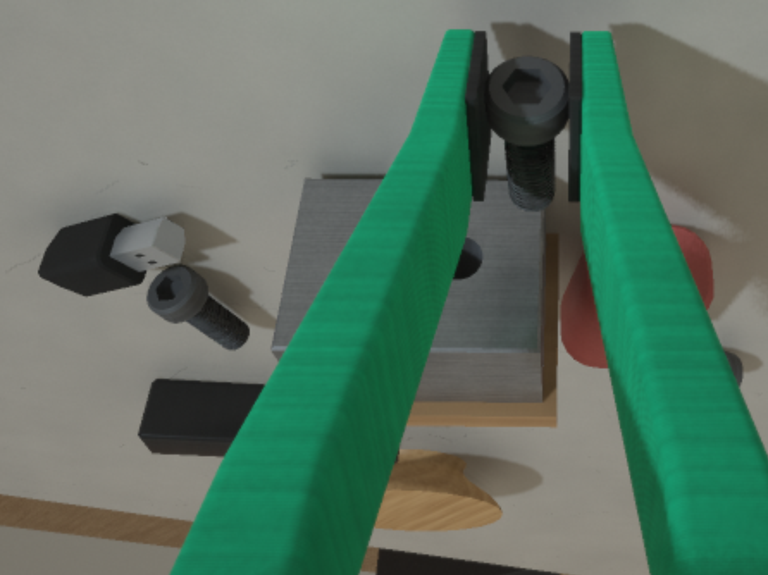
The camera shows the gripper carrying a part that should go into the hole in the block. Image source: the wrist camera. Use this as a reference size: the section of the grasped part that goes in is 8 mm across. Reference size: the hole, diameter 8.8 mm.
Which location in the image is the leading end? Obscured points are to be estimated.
[532, 193]
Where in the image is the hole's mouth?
[458, 257]
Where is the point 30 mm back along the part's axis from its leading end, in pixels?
[526, 86]
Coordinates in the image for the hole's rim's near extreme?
[460, 279]
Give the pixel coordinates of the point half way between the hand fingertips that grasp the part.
[529, 82]
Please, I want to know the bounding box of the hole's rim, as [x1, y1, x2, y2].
[434, 236, 482, 279]
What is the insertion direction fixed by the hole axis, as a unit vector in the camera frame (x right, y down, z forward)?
[0.00, 0.57, 0.82]
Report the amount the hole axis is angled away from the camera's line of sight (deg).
27°
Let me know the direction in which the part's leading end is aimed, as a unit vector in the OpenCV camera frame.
[0.00, 0.57, 0.82]
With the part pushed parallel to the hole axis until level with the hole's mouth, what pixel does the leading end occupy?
[534, 239]
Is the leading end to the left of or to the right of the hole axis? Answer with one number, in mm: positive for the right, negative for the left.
14
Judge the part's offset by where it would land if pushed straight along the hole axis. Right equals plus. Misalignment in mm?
14 mm
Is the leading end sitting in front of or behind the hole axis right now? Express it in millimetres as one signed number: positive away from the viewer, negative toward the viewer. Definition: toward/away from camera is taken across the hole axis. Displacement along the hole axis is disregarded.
2
